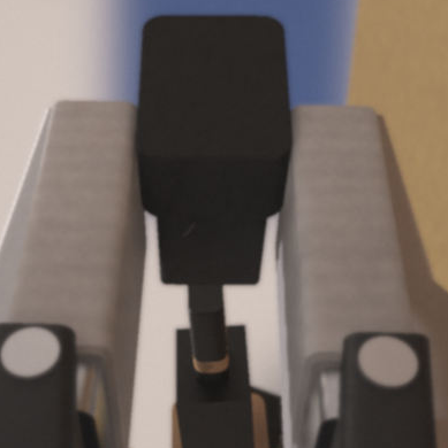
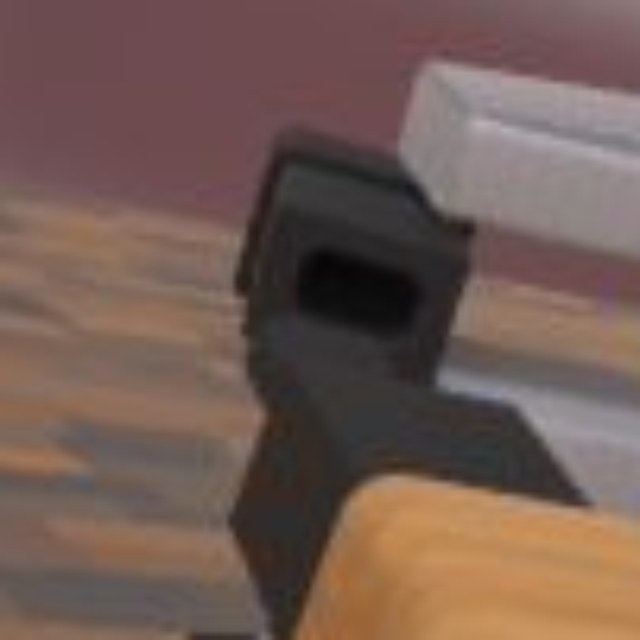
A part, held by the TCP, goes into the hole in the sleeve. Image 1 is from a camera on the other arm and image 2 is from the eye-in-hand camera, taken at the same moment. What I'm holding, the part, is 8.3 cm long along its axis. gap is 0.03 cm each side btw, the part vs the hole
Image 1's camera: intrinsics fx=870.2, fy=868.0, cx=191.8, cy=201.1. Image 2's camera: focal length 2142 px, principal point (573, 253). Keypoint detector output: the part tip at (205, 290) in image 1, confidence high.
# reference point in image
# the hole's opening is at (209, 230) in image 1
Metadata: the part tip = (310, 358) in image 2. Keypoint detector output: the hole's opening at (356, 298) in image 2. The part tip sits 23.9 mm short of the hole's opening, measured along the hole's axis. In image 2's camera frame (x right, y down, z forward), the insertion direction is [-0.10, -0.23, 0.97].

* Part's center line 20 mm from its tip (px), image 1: (213, 373)
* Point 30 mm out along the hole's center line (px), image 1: (207, 328)
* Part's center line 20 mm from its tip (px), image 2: (385, 482)
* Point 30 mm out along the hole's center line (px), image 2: (357, 400)
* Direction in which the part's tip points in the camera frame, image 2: [-0.35, -0.37, 0.86]
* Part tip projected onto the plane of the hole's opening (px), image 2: (316, 282)
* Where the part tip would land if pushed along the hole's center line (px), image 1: (206, 207)

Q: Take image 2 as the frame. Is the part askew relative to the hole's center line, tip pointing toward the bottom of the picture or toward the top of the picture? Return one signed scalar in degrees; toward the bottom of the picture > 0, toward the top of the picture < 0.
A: -10

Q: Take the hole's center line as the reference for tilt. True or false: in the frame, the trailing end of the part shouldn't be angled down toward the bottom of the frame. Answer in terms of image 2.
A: True

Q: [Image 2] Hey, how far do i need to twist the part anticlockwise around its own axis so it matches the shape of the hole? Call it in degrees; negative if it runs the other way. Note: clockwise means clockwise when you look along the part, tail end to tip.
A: 2

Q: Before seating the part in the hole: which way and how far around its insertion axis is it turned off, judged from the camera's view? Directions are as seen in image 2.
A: clockwise 2°

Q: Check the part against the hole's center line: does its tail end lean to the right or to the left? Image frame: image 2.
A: Right

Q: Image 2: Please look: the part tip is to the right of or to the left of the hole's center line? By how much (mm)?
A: 3.4 mm left

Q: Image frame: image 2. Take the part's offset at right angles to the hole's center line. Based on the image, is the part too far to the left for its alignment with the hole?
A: Yes

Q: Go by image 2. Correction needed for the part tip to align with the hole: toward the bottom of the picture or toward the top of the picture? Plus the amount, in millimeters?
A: 1.5 mm down

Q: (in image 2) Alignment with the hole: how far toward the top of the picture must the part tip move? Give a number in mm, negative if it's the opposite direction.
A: -1.5
